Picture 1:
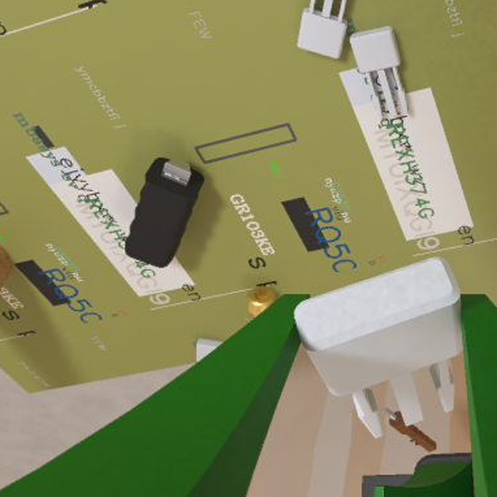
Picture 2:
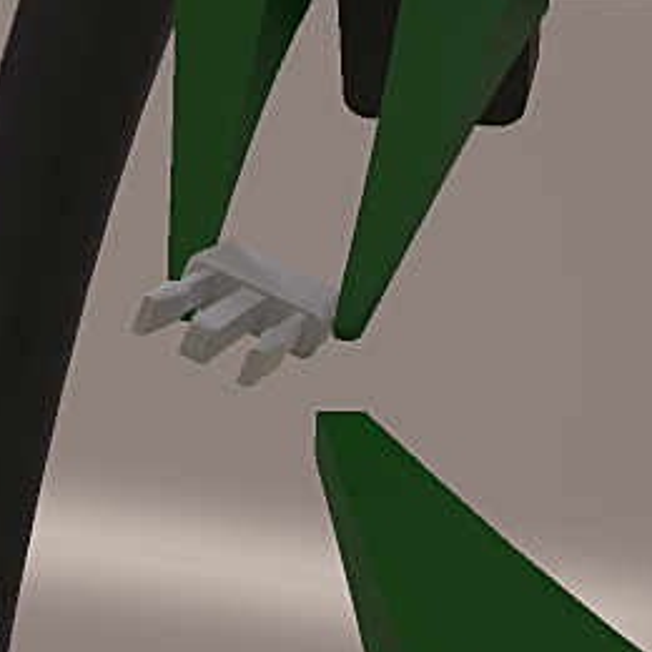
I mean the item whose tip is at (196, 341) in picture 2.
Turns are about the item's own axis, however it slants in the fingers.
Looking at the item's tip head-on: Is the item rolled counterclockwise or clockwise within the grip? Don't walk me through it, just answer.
clockwise

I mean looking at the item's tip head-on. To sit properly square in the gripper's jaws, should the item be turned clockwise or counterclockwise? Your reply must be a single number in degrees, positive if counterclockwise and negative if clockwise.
19.5

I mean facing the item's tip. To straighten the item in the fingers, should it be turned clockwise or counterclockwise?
counterclockwise

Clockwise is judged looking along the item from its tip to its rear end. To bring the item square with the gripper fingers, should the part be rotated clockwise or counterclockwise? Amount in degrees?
counterclockwise, 19.5°
